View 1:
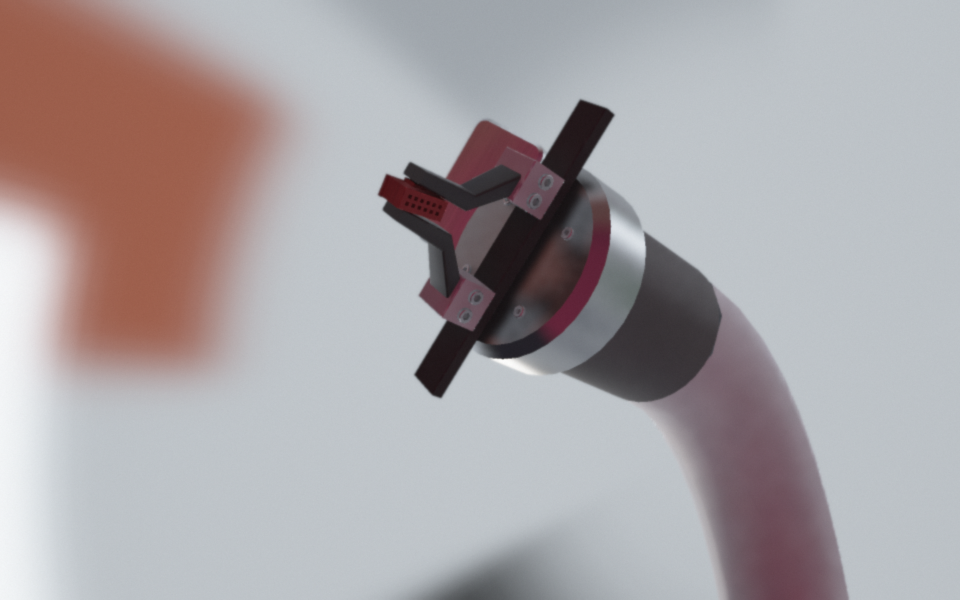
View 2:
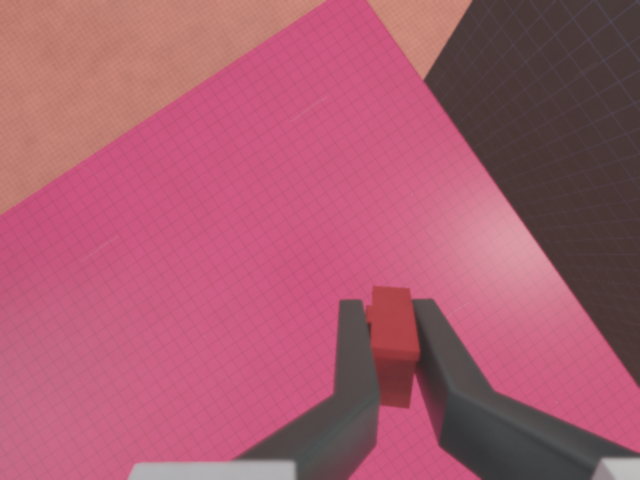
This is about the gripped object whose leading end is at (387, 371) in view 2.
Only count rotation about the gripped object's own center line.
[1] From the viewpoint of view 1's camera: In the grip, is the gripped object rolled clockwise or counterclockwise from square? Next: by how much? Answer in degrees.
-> 9° counterclockwise
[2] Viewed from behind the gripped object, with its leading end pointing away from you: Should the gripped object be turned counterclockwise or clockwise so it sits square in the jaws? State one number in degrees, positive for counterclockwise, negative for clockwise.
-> 9
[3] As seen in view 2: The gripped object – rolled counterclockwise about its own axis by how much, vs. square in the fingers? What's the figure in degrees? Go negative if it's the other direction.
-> -9
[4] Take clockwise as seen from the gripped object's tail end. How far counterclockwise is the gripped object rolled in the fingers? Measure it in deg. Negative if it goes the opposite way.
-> -9
